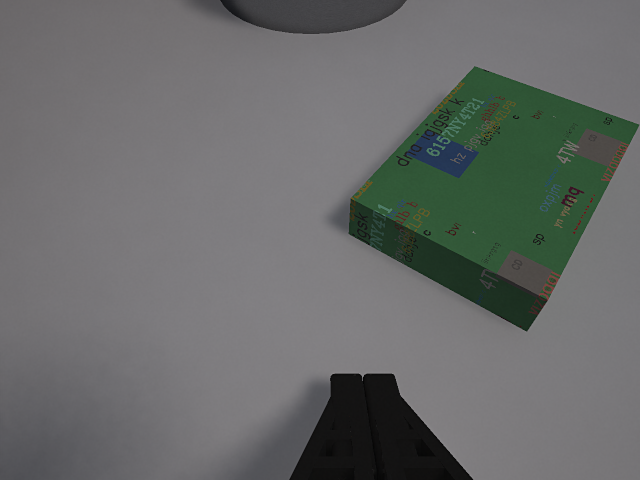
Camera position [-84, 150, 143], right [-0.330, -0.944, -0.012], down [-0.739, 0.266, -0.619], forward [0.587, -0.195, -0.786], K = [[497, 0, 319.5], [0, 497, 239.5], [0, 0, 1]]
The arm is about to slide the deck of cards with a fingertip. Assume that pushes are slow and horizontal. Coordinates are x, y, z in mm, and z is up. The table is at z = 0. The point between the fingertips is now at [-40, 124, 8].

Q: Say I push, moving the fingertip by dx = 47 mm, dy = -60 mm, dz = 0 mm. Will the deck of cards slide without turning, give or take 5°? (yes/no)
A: yes

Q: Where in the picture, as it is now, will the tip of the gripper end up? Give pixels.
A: [470, 219]

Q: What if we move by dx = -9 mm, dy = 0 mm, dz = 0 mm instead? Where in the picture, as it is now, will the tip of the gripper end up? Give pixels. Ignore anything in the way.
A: [375, 428]
